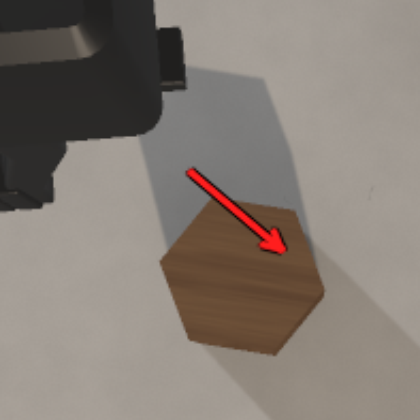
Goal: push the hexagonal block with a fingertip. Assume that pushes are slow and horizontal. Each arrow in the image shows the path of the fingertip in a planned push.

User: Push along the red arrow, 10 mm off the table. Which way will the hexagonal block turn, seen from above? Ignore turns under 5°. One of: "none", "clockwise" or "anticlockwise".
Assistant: clockwise
